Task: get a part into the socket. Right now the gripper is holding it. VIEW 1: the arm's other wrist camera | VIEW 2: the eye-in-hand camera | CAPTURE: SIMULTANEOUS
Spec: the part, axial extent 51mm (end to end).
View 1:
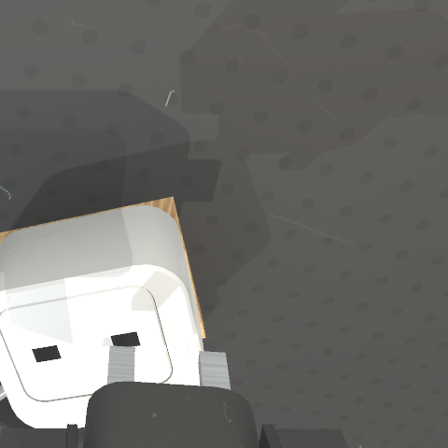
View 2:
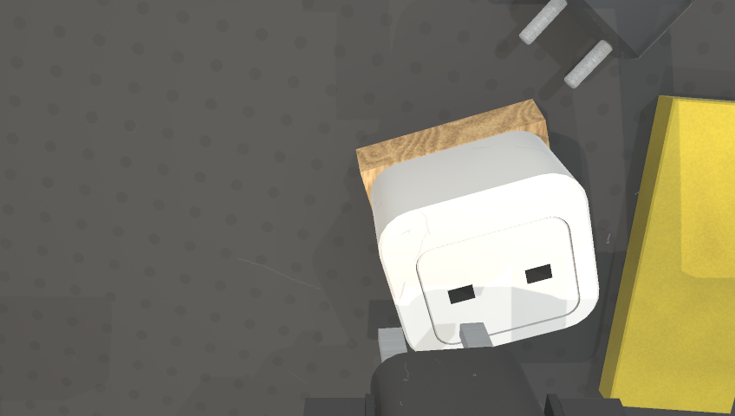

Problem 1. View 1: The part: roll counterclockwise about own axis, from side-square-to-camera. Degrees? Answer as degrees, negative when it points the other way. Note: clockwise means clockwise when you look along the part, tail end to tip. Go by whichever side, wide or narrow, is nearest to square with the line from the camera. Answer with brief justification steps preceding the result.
Across its tip, its midline runs from (109, 350) to (224, 357)
Square to the camera, that would run from (109, 354) to (224, 353)
So it's rolled about 5° clockwise
=> -5
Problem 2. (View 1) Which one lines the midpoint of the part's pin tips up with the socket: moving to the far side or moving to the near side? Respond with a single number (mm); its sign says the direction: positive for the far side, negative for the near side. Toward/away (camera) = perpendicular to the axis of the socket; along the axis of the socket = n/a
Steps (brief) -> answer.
View 1: tip at (166, 353), socket at (85, 347)
View 2: tip at (430, 330), socket at (499, 284)
Let g be the gap along the axis, d the offset away from view 1's camera, and s the offset to the right in view 1
s ≈ 20.9 mm
In view 1 it looks -0.3 mm out along the axis: 0.64 g + 0.76 d - 0.07 s = -0.3
In view 2 it looks 4.4 mm out along the axis: 0.61 g - 0.73 d - 0.31 s = 4.4
Solving: g = 9.8 mm, d = -6.7 mm
=> 6.7
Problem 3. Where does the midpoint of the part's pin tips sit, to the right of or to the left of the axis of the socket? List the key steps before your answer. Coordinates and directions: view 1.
Tip at (166, 353), socket at (85, 347)
Gap along the axis ≈ 9.7 mm
Pushed straight in, it lands at (164, 329)
Its miss has a component of 79.0 px right
Scale that way ≈ 3.78 px/mm
Offset = 79.0 / 3.78 = 20.9 mm
=> right
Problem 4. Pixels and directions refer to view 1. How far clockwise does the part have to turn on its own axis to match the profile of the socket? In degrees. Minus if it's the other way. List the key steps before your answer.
Across its tip, its midline runs from (109, 350) to (224, 357)
Matched to the socket, that would run from (111, 361) to (224, 345)
So it's rolled about 15° clockwise
=> -15
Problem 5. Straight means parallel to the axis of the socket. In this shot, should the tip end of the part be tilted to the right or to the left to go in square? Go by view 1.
It should be tilted to the left.
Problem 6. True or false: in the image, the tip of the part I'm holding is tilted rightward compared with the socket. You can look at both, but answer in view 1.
True
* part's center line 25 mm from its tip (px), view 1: (169, 431)
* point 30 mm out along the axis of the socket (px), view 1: (78, 431)
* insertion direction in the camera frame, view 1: [0.08, -0.49, 0.87]
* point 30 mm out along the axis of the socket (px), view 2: (531, 356)
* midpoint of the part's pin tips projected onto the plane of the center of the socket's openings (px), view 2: (425, 308)
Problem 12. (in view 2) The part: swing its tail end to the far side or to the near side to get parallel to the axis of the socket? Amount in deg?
far side, 1°
